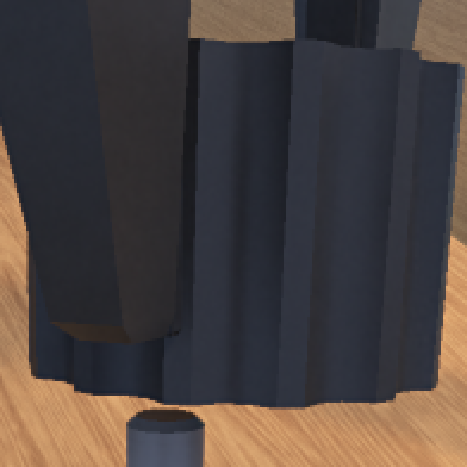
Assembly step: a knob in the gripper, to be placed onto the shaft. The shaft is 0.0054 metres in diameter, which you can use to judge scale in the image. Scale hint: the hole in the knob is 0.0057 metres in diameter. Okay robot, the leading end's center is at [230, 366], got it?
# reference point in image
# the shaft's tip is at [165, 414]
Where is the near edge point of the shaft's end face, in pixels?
[164, 421]
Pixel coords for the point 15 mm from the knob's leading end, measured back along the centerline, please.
[238, 144]
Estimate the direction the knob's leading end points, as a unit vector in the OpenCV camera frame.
[-0.02, 0.98, 0.22]
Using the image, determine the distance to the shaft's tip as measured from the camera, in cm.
6.2 cm
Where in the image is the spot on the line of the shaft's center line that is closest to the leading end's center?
[165, 371]
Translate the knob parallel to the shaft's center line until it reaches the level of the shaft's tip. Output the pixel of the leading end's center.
[229, 408]
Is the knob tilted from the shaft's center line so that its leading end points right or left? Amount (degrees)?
left, 0.7 deg
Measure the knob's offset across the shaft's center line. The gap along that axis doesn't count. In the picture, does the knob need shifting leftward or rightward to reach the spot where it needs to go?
It needs shifting leftward.
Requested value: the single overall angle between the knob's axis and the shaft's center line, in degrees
0.7 deg
